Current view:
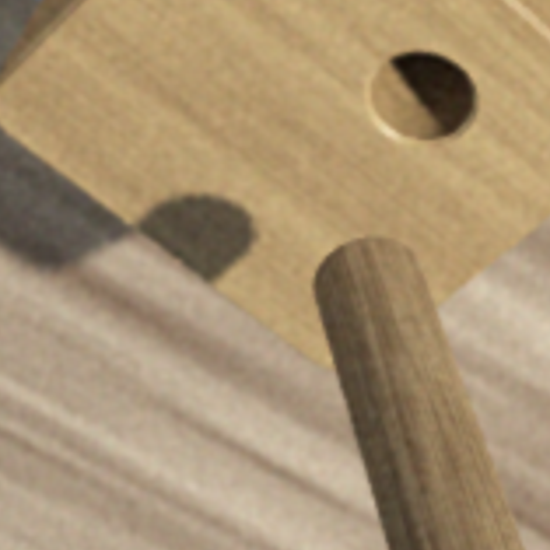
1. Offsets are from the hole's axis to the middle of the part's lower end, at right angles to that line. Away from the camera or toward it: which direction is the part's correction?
Toward the camera.
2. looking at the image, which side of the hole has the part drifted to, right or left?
left
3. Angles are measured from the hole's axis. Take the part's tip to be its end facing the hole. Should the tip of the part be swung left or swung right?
It should be swung right.
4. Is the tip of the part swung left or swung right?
It's swung left.
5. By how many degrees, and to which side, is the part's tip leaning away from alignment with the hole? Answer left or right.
19 degrees, left
